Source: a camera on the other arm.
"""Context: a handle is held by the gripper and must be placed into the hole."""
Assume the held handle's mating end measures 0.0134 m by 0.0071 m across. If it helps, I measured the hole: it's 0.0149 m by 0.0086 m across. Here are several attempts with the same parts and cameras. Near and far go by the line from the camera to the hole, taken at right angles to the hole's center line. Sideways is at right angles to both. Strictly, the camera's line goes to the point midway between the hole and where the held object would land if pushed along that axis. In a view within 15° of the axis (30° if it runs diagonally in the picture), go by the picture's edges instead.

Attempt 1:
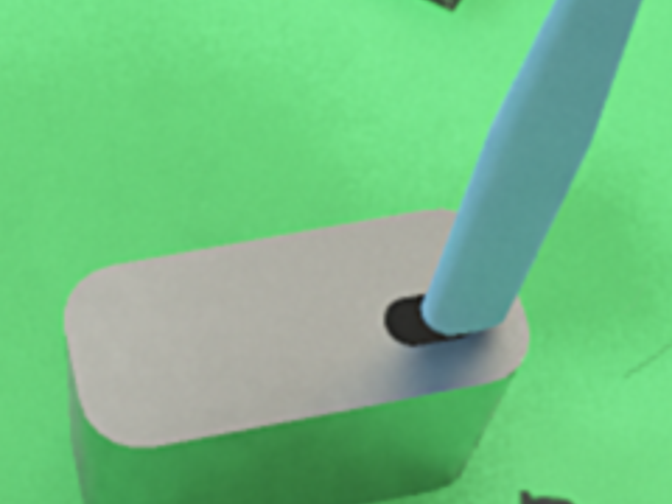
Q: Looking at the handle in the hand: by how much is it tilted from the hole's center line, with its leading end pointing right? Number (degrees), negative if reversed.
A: 0
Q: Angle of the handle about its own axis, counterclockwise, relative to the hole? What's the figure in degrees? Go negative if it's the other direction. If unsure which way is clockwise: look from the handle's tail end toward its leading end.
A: -4
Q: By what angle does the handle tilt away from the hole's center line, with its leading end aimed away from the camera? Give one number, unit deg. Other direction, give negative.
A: 0
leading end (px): (460, 320)
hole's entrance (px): (430, 318)
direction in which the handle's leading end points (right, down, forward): [0.01, 0.52, 0.85]

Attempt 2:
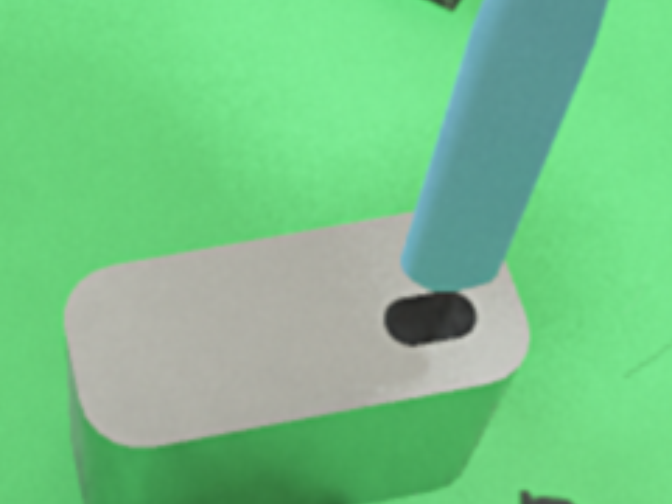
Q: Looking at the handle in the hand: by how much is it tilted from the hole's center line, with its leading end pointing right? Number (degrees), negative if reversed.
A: 1
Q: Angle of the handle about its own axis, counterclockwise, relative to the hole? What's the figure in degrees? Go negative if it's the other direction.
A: -11
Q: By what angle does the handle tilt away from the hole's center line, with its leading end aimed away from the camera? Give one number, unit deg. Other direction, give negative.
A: -1
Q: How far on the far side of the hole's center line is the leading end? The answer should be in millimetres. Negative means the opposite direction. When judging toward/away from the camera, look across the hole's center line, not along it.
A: -10.5
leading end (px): (445, 276)
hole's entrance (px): (430, 318)
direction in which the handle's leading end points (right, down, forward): [0.01, 0.54, 0.84]

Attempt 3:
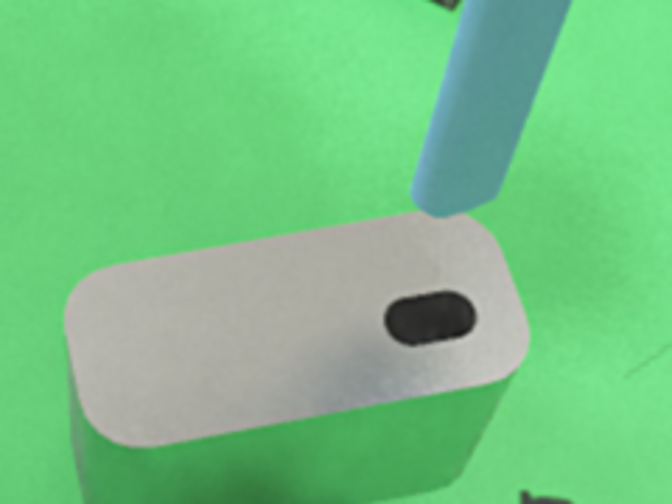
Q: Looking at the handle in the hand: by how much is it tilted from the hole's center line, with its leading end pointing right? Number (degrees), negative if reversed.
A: 1
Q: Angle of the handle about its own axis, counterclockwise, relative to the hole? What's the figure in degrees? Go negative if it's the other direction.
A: 7
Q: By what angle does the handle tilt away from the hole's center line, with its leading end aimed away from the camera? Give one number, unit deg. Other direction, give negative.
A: -1
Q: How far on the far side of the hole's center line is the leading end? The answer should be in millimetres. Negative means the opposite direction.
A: 4.2
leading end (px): (451, 202)
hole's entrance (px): (430, 318)
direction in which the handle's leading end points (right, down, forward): [0.01, 0.54, 0.84]

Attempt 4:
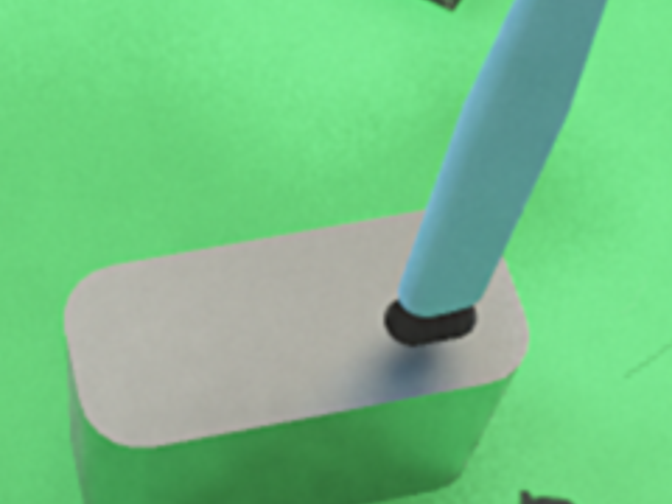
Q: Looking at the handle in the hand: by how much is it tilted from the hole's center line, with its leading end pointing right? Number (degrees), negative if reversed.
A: -1
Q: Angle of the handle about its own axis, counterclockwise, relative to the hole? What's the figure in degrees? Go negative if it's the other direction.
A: 2
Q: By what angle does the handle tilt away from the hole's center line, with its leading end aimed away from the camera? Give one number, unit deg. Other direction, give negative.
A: 1
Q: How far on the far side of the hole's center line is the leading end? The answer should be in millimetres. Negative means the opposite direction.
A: -1.7
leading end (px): (436, 301)
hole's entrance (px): (430, 318)
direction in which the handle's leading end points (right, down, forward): [0.00, 0.51, 0.86]

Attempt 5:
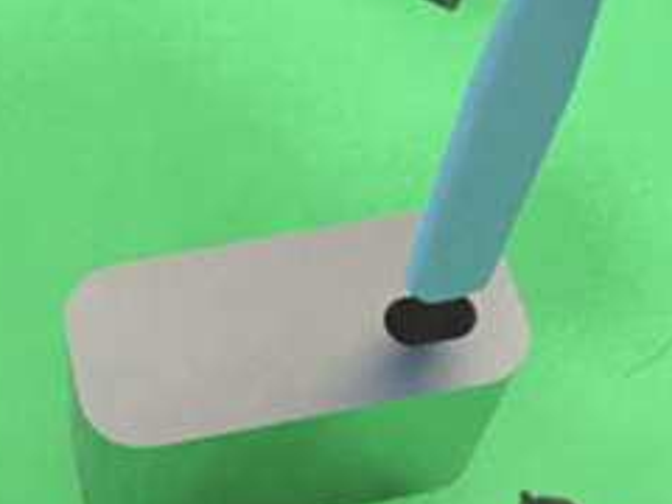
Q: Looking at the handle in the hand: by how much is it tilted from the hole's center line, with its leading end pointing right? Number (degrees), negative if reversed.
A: 0
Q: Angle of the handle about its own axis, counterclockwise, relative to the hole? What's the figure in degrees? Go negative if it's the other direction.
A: 0
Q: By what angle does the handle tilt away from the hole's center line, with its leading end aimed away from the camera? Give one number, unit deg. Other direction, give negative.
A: 0
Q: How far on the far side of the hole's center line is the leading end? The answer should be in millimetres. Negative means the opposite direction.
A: 0.0
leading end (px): (442, 287)
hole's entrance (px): (430, 318)
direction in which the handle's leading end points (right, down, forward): [0.01, 0.53, 0.85]
